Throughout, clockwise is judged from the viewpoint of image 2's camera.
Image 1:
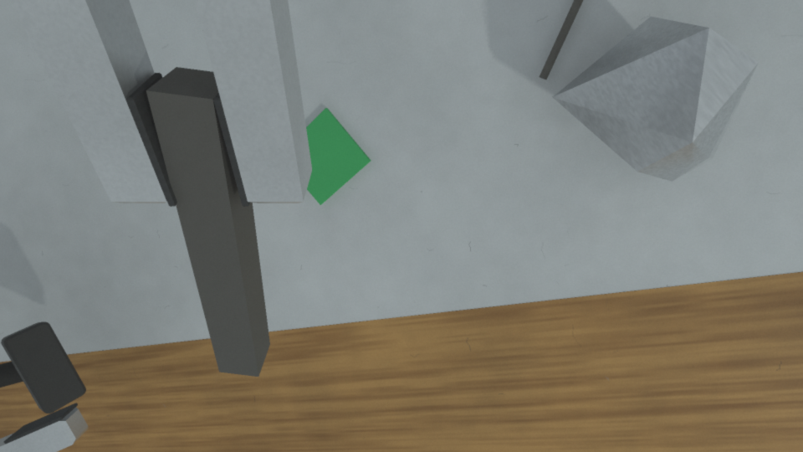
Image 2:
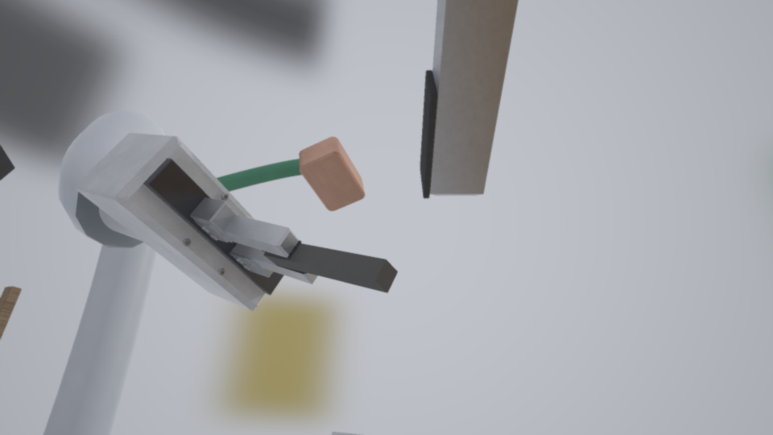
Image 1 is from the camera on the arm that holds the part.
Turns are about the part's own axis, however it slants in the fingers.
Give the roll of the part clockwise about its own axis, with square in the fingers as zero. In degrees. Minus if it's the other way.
-4

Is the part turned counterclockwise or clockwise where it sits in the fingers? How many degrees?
counterclockwise, 4°
